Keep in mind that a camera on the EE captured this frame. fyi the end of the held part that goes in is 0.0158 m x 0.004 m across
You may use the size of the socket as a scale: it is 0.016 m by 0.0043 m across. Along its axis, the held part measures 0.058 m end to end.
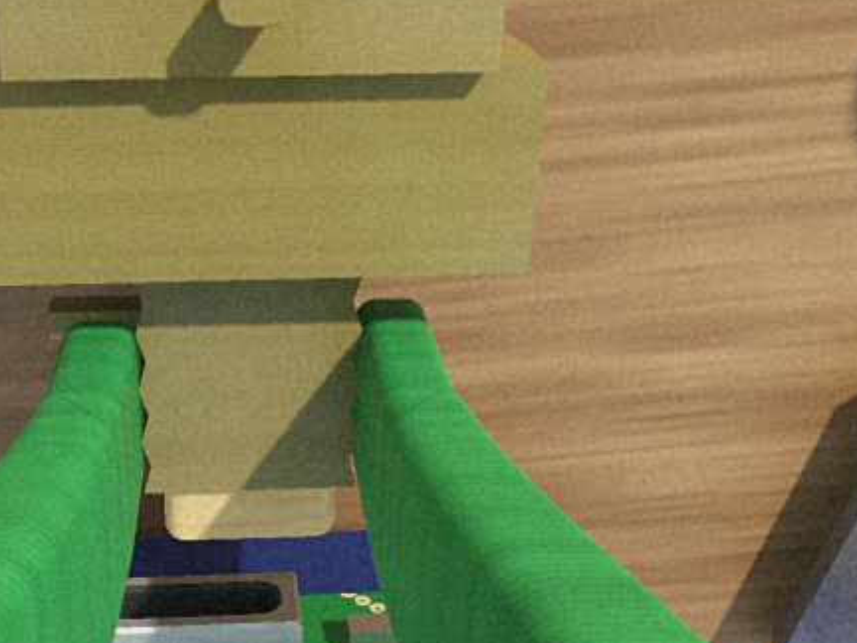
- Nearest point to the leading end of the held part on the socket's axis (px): (190, 531)
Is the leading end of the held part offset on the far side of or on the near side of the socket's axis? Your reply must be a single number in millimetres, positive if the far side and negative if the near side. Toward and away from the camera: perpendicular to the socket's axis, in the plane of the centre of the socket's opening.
0
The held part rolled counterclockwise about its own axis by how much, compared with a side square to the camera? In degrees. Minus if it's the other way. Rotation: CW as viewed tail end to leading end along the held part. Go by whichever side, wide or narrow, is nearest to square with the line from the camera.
2
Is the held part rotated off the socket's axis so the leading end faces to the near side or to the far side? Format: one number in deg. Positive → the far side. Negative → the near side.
0
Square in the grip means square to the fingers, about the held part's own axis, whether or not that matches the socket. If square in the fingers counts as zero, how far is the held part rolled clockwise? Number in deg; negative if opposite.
-1
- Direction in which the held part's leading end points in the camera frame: [0.01, 0.90, 0.43]
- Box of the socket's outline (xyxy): [111, 584, 277, 615]
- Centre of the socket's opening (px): (194, 599)
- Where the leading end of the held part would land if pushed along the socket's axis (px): (251, 594)
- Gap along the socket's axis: 8 mm
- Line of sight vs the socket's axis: 53°
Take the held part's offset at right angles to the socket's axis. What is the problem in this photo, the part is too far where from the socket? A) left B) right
B
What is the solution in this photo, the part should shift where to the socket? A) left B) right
A
